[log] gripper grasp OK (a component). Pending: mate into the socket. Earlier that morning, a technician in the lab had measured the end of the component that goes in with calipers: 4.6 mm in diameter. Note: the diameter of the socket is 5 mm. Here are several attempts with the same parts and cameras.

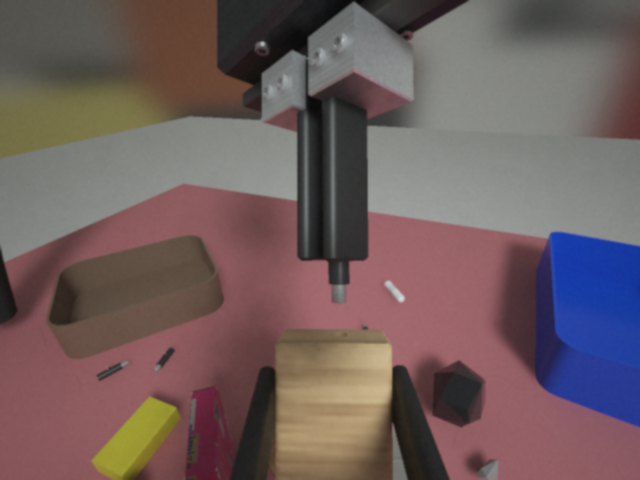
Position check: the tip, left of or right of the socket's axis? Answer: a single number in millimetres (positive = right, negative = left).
0
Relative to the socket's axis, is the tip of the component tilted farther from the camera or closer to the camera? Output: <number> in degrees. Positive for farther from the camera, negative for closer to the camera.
0
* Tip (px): [339, 302]
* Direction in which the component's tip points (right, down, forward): [0.00, 1.00, -0.03]
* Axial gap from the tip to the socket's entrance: 10 mm

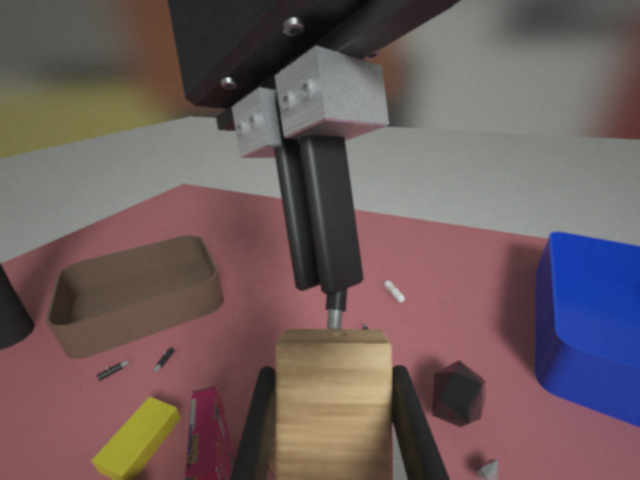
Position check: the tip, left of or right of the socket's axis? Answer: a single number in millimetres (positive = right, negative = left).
-2
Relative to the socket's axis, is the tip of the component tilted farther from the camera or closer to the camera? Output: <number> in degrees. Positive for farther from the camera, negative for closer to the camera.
-16
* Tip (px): [333, 329]
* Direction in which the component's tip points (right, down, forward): [-0.10, 0.95, -0.30]
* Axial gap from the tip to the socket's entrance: 1 mm

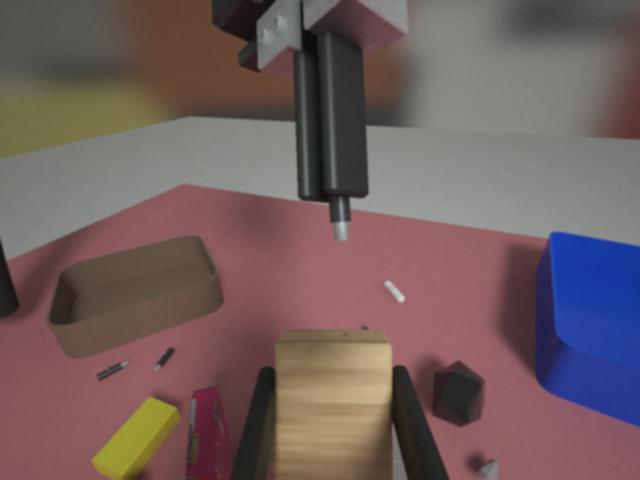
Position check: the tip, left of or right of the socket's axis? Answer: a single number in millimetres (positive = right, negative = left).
1
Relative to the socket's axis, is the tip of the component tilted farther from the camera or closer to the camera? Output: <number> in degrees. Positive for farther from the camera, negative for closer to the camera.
4
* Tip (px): [342, 240]
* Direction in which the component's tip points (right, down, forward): [0.08, 1.00, 0.04]
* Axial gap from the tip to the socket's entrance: 29 mm

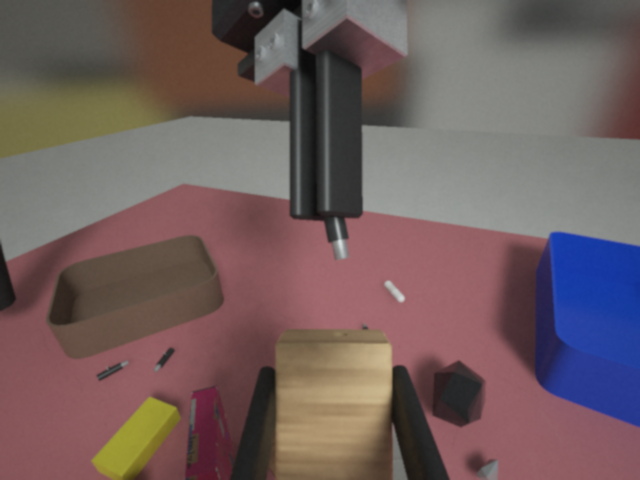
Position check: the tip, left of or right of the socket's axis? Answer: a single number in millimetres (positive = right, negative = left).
1
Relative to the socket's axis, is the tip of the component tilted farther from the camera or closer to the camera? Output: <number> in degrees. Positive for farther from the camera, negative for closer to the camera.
-2
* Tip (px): [342, 258]
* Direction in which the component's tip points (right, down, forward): [0.19, 0.98, -0.07]
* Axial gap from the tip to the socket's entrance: 23 mm

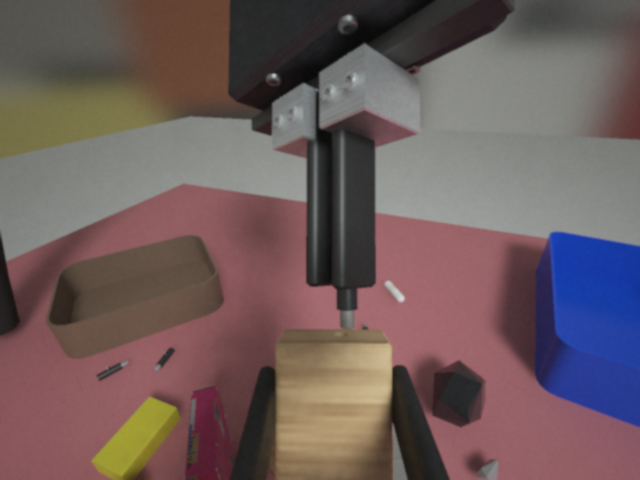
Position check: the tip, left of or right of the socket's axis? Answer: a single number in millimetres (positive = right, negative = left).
3
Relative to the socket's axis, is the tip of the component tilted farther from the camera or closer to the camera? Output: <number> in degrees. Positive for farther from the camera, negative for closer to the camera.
-1
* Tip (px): [347, 327]
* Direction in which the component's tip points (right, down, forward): [0.02, 1.00, -0.04]
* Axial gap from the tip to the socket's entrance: 2 mm

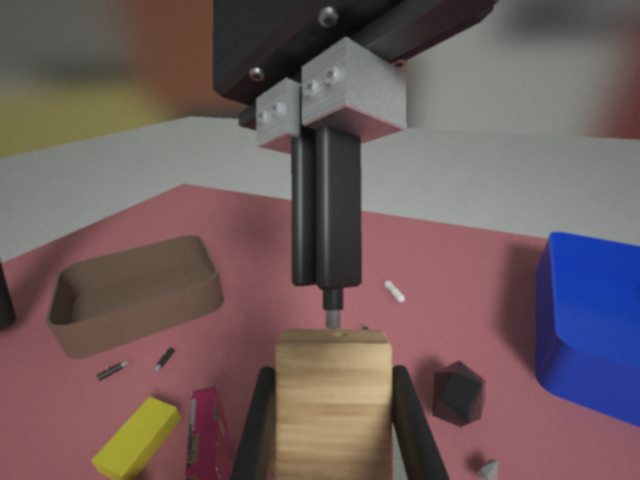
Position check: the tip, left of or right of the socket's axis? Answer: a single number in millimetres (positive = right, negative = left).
-2
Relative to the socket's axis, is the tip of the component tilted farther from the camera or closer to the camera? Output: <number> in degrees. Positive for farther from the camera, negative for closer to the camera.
0
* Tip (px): [333, 327]
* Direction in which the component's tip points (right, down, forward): [0.00, 1.00, -0.03]
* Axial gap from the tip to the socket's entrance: 2 mm

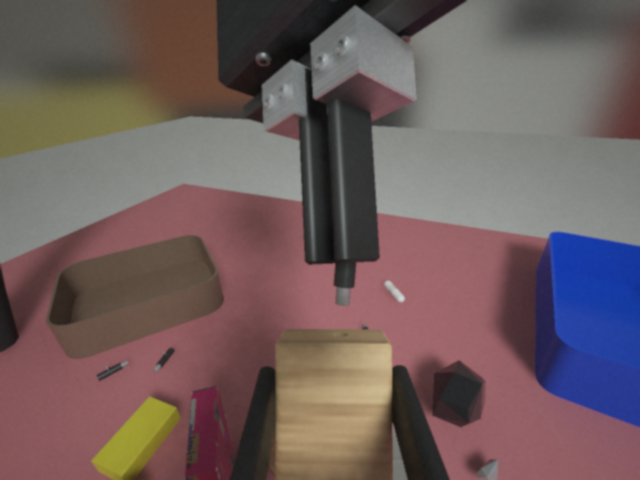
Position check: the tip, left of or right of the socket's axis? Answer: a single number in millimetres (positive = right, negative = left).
1
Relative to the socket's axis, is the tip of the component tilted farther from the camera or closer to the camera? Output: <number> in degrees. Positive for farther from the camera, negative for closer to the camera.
5
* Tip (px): [342, 304]
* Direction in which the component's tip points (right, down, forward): [-0.08, 1.00, 0.06]
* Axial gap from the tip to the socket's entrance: 9 mm

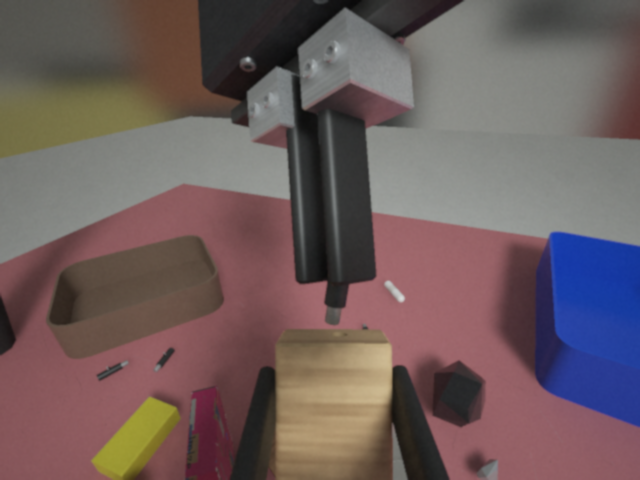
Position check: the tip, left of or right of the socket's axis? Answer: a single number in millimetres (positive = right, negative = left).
-2
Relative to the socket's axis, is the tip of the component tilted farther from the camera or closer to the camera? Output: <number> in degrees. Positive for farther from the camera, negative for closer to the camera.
10
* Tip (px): [331, 322]
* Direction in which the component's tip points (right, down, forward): [-0.14, 0.98, 0.16]
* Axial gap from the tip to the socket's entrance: 4 mm
